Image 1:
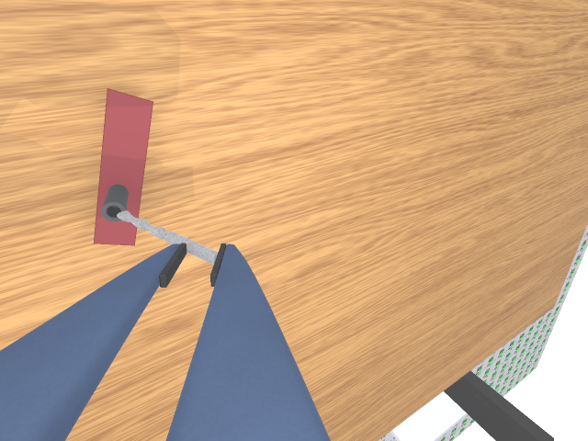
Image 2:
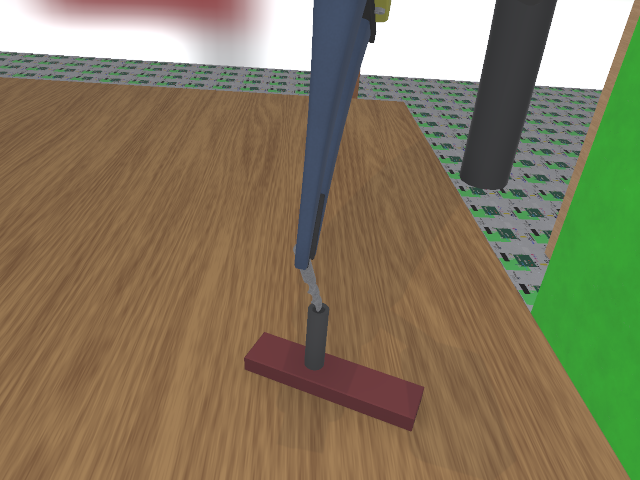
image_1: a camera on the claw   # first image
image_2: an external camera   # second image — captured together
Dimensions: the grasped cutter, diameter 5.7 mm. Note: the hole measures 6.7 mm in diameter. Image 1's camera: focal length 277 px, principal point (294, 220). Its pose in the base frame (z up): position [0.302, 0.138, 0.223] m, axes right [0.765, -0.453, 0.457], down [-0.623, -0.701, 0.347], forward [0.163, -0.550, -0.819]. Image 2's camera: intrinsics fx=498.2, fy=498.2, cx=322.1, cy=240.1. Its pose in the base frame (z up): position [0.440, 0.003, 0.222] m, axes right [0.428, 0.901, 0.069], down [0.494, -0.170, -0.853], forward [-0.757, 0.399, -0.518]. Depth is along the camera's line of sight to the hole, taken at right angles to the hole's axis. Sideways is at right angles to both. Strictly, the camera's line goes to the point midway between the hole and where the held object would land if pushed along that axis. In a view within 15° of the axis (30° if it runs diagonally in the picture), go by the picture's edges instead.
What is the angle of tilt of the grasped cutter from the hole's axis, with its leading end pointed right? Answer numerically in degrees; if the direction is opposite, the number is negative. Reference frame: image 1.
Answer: -32
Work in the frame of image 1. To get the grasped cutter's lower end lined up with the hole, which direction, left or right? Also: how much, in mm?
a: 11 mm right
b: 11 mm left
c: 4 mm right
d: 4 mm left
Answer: d
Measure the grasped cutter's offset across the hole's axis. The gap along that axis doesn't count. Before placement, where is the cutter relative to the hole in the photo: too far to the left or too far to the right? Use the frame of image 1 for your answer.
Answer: It's too far to the right.
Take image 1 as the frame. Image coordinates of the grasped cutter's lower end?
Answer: (121, 213)
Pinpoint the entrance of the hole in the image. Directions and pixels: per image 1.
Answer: (113, 212)
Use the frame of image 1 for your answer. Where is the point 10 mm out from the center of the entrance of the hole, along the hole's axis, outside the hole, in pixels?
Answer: (112, 218)
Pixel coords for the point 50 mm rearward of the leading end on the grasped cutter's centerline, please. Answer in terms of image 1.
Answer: (185, 244)
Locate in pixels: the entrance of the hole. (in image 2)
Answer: (318, 308)
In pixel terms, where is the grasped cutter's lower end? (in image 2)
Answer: (318, 306)
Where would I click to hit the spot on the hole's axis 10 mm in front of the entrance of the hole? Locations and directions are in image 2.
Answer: (319, 294)
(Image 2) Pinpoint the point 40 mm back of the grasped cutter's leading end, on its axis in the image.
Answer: (308, 277)
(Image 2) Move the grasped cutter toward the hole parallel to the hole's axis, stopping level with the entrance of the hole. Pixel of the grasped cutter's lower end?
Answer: (317, 313)
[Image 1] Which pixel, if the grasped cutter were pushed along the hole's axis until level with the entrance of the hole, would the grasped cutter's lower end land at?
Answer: (122, 211)
